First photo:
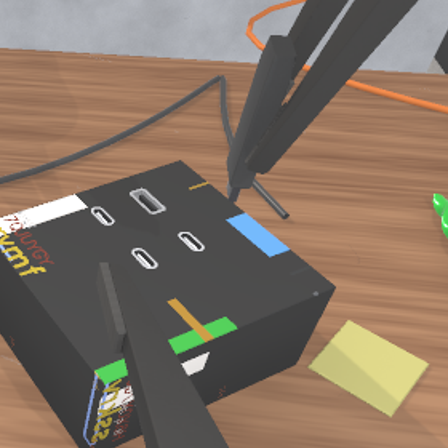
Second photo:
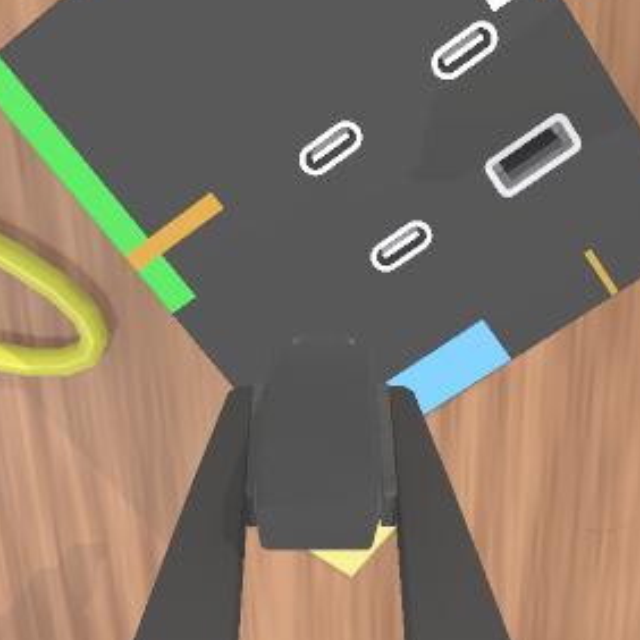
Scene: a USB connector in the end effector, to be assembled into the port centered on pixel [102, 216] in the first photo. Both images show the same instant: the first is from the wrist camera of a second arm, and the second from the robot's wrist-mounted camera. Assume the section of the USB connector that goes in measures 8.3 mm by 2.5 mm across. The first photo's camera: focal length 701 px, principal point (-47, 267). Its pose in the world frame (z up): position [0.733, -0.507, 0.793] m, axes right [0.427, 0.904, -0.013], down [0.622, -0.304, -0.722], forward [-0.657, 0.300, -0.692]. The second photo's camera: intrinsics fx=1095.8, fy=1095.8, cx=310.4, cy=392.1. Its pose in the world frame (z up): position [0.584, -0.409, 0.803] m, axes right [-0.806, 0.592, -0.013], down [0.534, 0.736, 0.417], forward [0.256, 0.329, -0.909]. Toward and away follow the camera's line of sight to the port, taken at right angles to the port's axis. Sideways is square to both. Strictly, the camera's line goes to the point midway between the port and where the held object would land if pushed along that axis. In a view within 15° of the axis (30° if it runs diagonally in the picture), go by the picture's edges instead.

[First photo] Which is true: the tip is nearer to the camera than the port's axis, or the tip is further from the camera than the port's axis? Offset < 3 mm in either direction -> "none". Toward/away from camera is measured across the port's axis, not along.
nearer
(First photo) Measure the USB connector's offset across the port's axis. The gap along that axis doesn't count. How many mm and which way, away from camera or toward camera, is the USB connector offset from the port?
15.0 mm toward the camera.
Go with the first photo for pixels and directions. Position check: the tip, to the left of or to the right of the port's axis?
right
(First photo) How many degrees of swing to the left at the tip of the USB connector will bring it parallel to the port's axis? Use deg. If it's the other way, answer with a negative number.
-1
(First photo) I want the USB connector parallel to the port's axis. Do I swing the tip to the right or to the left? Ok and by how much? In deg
right, 1°
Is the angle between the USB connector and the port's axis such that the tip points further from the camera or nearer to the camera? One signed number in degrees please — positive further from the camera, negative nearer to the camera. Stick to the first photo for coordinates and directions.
1
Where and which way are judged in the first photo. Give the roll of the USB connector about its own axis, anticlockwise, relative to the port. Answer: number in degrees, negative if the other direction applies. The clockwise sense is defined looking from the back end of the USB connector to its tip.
-36
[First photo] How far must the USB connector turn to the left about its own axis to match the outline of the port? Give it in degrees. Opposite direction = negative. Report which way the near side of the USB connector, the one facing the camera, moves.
-36
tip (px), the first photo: (231, 194)
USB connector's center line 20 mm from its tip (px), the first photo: (251, 137)
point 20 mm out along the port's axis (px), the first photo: (110, 170)
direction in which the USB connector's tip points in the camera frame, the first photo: [0.01, 0.71, 0.70]
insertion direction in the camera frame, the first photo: [0.01, 0.72, 0.69]
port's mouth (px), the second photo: (464, 50)
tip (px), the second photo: (323, 342)
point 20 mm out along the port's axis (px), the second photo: (481, 71)
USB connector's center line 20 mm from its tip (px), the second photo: (321, 406)
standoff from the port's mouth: 30.3 mm
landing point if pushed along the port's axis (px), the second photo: (324, 272)
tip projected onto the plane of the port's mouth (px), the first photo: (207, 267)
